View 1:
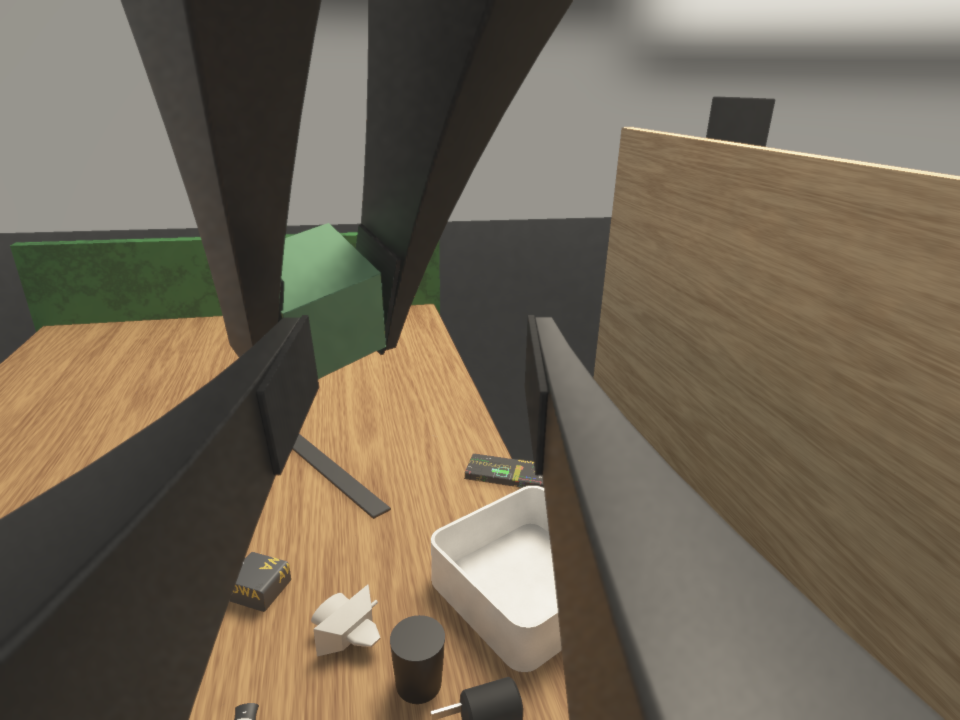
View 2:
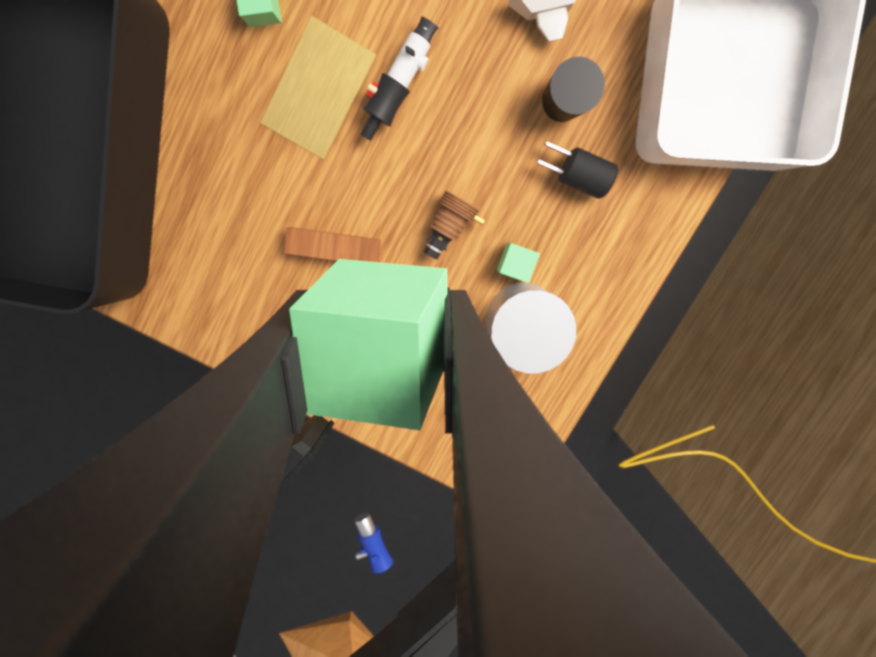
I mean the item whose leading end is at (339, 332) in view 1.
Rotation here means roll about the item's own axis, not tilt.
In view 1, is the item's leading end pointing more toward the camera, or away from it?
Toward

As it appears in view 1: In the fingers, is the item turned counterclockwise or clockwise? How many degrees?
13 degrees counterclockwise
